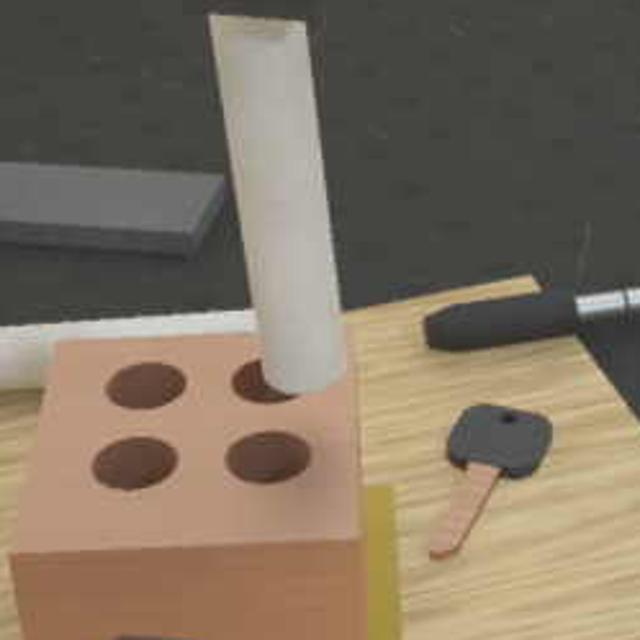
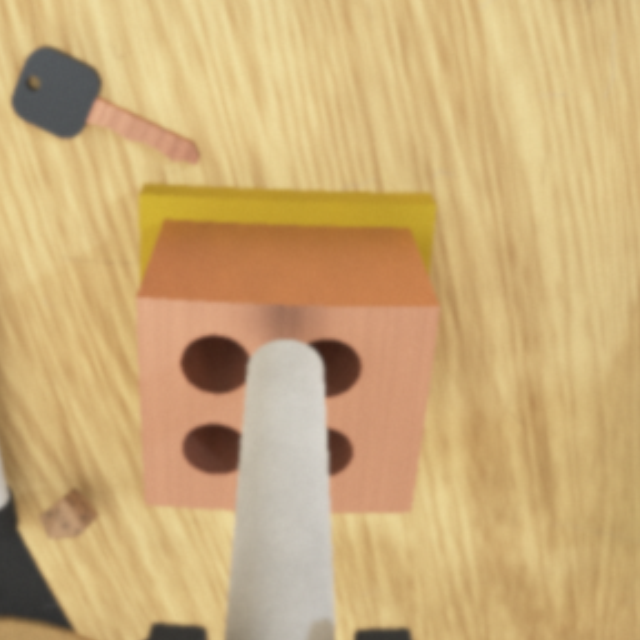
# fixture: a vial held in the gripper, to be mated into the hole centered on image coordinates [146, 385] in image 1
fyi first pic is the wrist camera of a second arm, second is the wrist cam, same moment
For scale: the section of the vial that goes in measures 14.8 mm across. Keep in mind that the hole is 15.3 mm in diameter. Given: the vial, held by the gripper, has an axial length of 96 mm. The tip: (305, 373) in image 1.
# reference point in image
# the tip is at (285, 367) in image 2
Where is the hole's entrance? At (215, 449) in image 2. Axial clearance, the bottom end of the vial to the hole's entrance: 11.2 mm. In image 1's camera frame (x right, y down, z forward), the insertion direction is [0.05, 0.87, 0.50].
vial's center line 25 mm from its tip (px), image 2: (284, 448)
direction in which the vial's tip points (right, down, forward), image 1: [0.11, 0.87, 0.49]

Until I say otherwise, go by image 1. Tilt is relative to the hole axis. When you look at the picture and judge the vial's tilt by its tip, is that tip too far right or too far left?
The tip is too far right.

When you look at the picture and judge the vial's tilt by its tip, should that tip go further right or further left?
The tip should go further left.

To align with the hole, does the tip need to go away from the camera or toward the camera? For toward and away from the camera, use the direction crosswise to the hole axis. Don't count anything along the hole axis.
away
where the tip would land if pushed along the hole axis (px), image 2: (285, 339)
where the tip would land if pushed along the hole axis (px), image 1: (309, 424)
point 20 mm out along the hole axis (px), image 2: (209, 506)
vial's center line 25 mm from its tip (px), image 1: (289, 251)
